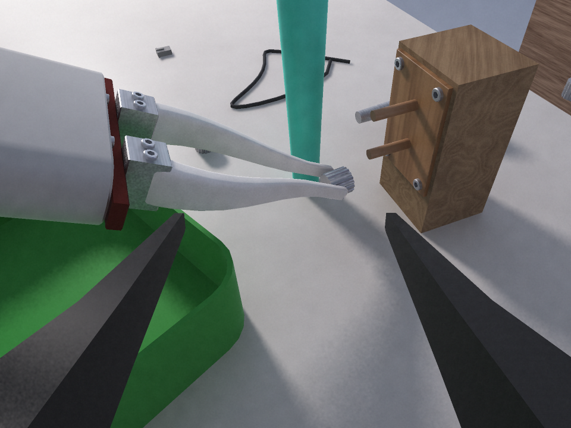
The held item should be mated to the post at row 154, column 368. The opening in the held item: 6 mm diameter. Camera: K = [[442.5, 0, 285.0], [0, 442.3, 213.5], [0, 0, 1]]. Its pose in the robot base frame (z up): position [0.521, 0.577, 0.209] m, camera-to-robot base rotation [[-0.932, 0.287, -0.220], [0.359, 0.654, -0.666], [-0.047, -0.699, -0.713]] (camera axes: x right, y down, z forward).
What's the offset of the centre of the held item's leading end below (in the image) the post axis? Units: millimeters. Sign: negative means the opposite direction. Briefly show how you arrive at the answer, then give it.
Leading end at [347, 178], post at [368, 154]
Gap along the axis ≈ 9.2 mm
Pushed straight on, it lands at [361, 174]
Its miss has a component of 17.2 px toward the bottom of the picture
Scale that way ≈ 1.77 px/mm
Offset = 17.2 / 1.77 = 9.7 mm
Final answer: 9.7

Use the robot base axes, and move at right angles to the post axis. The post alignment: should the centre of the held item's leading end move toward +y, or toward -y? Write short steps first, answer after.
Move toward the bottom of the picture ≈ -9.7 mm, along [0.00, 0.69, -0.72]
Move further from the camera ≈ -16.7 mm, along [0.00, -0.72, -0.69]
y: -9.7 × 0.69 + -16.7 × -0.72 = 5.3 mm
Final answer: +y

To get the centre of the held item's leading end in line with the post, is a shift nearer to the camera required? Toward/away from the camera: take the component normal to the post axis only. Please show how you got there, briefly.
Leading end at [347, 178], post at [368, 154]
Gap along the axis ≈ 9.2 mm
Pushed straight on, it lands at [361, 174]
Its miss has a component of 12.3 px further from the camera
Scale that way ≈ 0.74 px/mm
Offset = 12.3 / 0.74 = 16.6 mm
Final answer: Yes

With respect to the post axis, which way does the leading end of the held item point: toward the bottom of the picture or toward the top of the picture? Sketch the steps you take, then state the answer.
Leading end at [347, 178]
10 mm back along its center line: [332, 184]
If it were straight, that would be at [331, 183]
The difference has a component of 1.2 px toward the bottom of the picture
At about 1.74 px/mm, that's 1.2 / 1.74 = 0.7 mm
Its rear end leans asin(0.7 / 10) = 4° that way, so its leading end points toward the top of the picture
Final answer: Up

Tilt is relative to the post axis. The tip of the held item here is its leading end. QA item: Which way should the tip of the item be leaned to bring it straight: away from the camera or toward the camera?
The tip should be leaned 4° toward the camera.

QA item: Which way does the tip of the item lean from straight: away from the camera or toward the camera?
The tip leans 4° away from the camera.

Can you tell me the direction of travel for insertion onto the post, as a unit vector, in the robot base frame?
[-1.00, 0.00, 0.00]

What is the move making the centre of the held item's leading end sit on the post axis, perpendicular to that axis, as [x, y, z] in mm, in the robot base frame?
[0.0, 5.3, 18.5]

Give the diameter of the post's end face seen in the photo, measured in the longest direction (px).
10

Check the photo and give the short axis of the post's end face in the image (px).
4

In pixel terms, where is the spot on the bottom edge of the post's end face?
[370, 159]

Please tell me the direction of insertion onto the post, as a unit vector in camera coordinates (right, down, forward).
[0.93, -0.29, 0.22]
